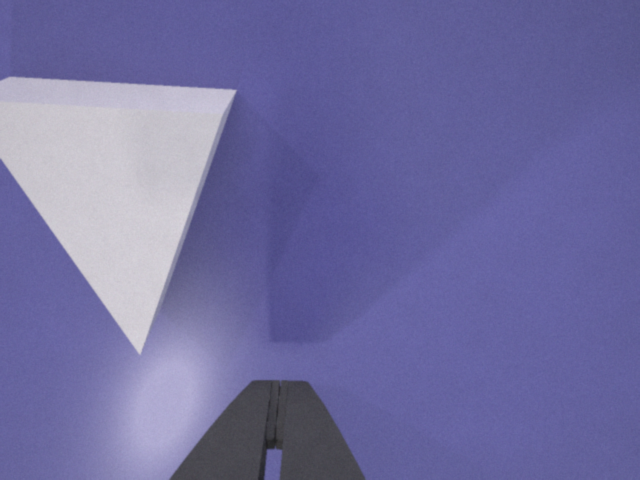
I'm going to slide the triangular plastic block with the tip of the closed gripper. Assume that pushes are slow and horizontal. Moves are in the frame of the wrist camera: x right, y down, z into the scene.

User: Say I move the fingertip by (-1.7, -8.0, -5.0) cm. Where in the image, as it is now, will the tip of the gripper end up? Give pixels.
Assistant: (174, 61)

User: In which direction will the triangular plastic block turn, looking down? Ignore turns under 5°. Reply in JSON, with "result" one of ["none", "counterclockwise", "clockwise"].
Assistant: {"result": "counterclockwise"}
